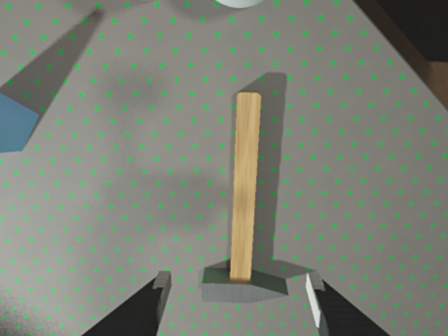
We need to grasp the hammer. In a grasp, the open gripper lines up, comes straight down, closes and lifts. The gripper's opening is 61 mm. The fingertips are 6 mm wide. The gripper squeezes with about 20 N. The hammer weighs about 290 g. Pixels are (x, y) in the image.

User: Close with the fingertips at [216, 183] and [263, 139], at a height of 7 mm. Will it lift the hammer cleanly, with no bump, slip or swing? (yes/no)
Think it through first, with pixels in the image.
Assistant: Way in: clear.
The fingers overlap it by 10 mm from their tips.
Width at the pads: 36 mm
Once gripped, the pads press on it about 25° from head-on.
Weight: about 290 g
Center of mass: [237, 274], 125 mm horizontally from the middle of where it's gripped
That's more twist than the pads can resist.
Answer: no
